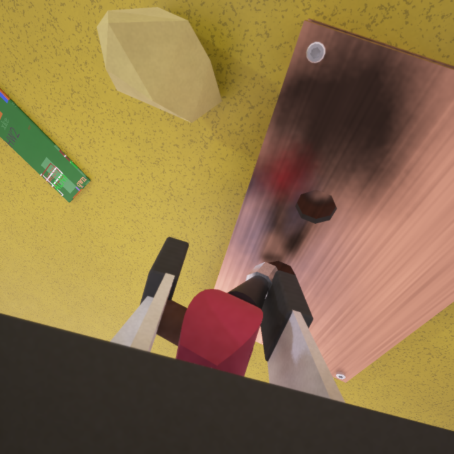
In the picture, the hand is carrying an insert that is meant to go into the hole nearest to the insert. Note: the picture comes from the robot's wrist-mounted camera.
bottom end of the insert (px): (267, 275)
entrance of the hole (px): (279, 272)
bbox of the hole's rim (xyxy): [263, 261, 295, 284]
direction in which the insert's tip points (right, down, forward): [0.41, -0.24, 0.88]
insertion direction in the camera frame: [0.32, -0.57, 0.75]
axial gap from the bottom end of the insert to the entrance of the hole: 4.6 mm
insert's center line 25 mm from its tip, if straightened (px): (251, 325)
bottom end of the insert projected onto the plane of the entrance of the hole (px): (269, 267)
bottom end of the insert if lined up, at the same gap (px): (277, 280)
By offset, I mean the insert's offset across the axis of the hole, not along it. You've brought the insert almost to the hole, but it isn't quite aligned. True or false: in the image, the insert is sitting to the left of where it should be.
True
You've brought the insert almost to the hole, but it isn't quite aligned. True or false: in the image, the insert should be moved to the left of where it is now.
False
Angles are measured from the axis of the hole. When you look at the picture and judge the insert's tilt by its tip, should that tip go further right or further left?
The tip should go further left.
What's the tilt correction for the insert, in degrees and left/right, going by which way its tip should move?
9° left
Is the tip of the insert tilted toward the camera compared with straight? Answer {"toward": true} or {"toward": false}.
{"toward": false}
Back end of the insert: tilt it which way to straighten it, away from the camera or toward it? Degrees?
Away from the camera, 19°
